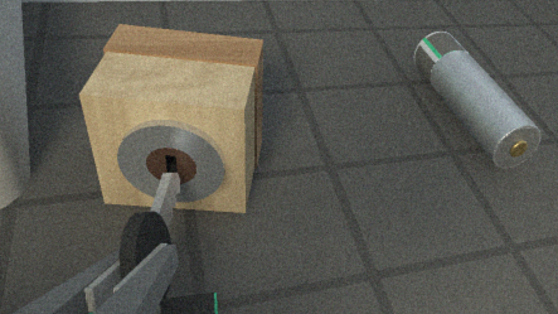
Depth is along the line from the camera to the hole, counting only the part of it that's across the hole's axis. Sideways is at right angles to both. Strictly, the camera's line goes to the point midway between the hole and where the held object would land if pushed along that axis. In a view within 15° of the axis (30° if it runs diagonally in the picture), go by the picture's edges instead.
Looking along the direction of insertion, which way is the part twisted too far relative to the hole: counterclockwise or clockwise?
counterclockwise

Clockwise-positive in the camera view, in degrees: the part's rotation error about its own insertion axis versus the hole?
-12°

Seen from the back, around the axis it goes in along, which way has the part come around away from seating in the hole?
Counterclockwise

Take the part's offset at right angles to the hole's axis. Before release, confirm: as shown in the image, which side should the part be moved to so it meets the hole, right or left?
Left

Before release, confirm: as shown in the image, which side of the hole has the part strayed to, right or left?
Right
